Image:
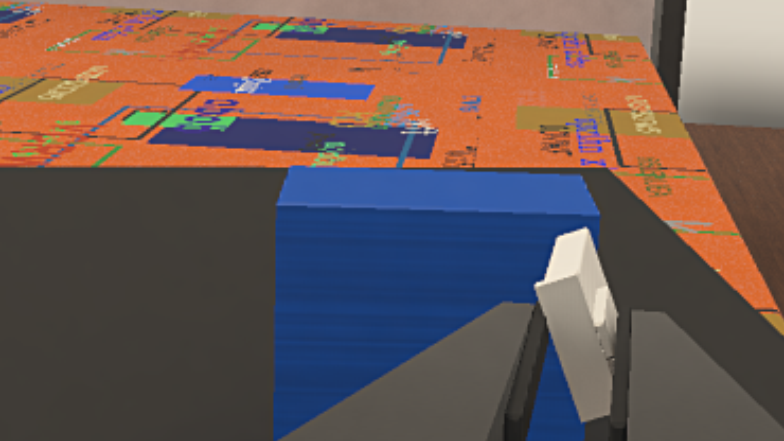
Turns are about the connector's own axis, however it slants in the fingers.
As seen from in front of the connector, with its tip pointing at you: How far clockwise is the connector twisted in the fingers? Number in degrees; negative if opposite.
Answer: 21
